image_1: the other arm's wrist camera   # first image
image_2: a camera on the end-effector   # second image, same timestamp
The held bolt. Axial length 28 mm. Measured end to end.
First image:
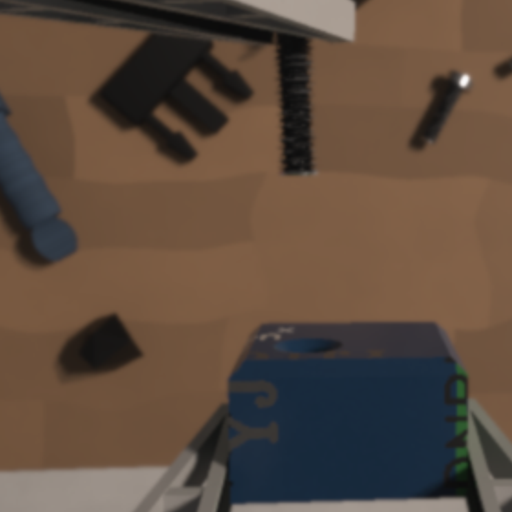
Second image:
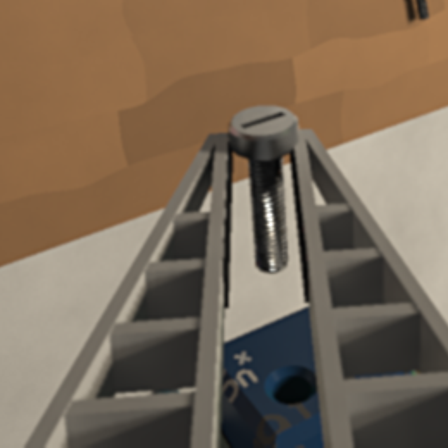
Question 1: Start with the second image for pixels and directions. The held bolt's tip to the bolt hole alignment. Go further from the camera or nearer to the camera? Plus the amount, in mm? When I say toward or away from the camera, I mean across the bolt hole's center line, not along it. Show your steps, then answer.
The second image: leading end at (271, 263), bolt hole at (291, 384)
The first image: leading end at (298, 174), bolt hole at (308, 345)
Let g be the gap along the axis, d the offset away from the second image's camera, and s the offset to the right in the second image
s ≈ -2.7 mm
In the second image it looks 19.6 mm out along the axis: 0.75 g + 0.66 d + 0.01 s = 19.6
In the first image it looks 24.5 mm out along the axis: 0.98 g + 0.18 d - 0.11 s = 24.5
Solving: g = 24.3 mm, d = 2.1 mm
Answer: nearer, 2.1 mm
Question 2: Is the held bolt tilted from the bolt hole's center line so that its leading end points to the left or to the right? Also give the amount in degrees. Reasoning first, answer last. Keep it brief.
Leading end at (271, 263)
20 mm back along its center line: (265, 163)
If it were straight, that would be at (267, 161)
The difference has a component of 1.5 px to the left
At about 6.04 px/mm, that's 1.5 / 6.04 = 0.2 mm
Its rear end leans asin(0.2 / 20) = 1° that way, so its leading end points to the right
Answer: right, 1°
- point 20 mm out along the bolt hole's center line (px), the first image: (307, 206)
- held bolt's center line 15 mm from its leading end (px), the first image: (294, 68)
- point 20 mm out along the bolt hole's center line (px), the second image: (288, 291)
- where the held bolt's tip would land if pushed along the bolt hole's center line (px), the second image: (276, 377)
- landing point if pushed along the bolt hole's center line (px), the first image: (300, 341)
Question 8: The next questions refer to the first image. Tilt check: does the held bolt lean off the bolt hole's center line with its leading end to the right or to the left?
right
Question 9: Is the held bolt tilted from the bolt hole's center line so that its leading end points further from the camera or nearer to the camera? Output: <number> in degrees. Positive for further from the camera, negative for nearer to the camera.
1
